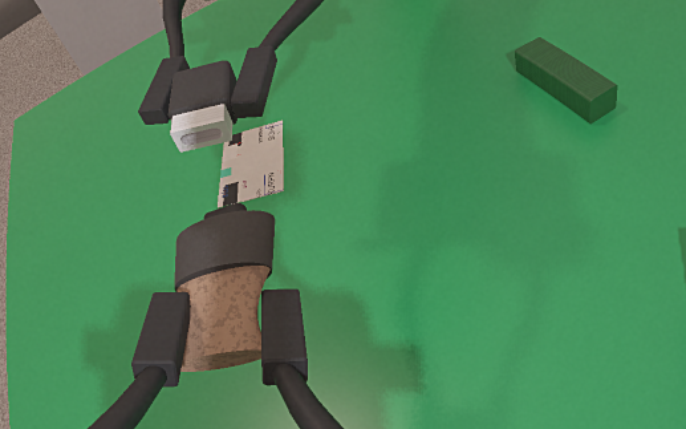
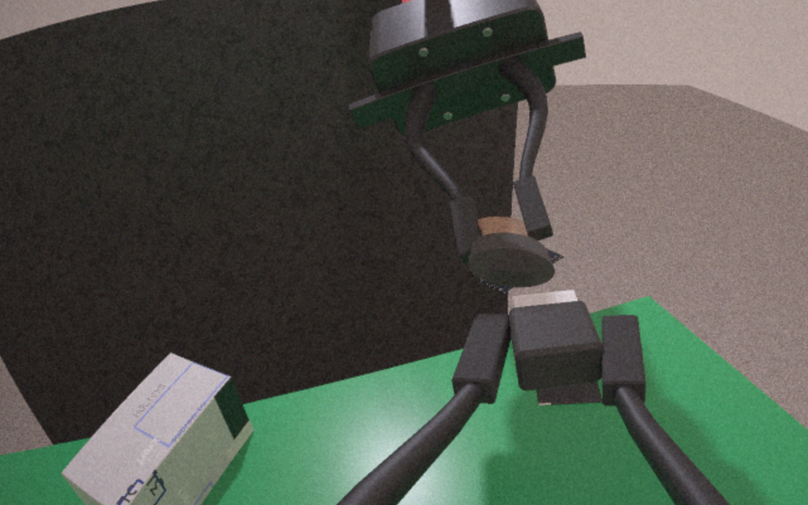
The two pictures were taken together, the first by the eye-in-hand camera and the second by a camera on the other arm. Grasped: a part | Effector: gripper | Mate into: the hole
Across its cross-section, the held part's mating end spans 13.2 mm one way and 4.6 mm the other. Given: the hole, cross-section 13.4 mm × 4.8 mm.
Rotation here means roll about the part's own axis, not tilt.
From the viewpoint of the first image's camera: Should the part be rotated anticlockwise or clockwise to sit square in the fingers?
Clockwise
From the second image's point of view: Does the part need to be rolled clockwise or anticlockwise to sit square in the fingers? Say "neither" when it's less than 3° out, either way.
Anticlockwise
